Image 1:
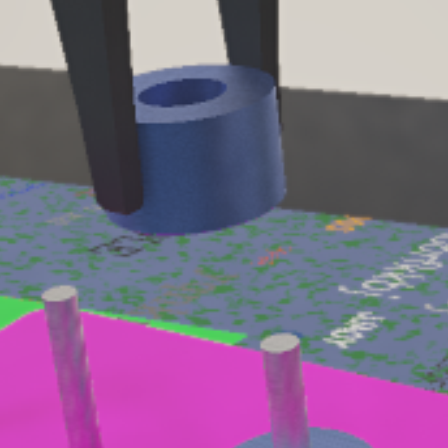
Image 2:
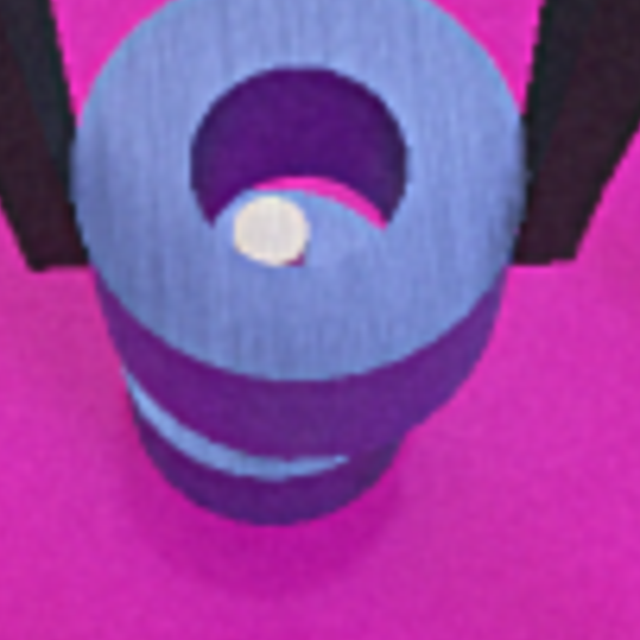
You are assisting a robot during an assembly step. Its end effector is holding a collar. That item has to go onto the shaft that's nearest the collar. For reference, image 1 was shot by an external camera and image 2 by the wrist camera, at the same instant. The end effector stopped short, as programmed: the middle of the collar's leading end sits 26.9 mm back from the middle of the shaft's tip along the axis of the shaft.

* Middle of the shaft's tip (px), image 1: (279, 342)
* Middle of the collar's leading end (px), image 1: (195, 199)
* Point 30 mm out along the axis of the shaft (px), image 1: (262, 191)
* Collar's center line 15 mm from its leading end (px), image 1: (185, 121)
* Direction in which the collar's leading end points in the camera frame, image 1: [0.10, 0.94, 0.34]
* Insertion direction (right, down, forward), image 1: [0.11, 0.93, 0.35]
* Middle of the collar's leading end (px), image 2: (299, 266)
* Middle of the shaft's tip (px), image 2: (270, 231)
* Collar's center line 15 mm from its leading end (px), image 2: (299, 194)
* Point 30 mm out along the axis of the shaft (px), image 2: (268, 93)
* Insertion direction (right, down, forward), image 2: [0.02, 0.36, 0.93]
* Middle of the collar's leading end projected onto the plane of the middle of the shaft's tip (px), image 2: (297, 371)
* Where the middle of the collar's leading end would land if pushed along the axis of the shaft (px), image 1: (213, 331)

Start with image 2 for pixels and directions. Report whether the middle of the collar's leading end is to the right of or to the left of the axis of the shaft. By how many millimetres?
Right, 2.6 mm

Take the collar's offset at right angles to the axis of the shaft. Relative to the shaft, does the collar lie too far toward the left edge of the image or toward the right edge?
It lies too far toward the right edge.

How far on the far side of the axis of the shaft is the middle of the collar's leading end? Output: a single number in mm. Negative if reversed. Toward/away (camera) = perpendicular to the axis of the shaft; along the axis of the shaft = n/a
-14.2

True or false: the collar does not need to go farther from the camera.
False

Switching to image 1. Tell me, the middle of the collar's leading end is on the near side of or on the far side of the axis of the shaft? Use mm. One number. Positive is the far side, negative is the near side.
+8.1
